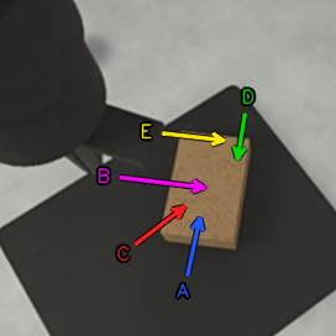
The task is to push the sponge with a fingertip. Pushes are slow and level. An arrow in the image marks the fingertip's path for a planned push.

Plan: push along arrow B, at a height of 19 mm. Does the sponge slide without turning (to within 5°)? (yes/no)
yes
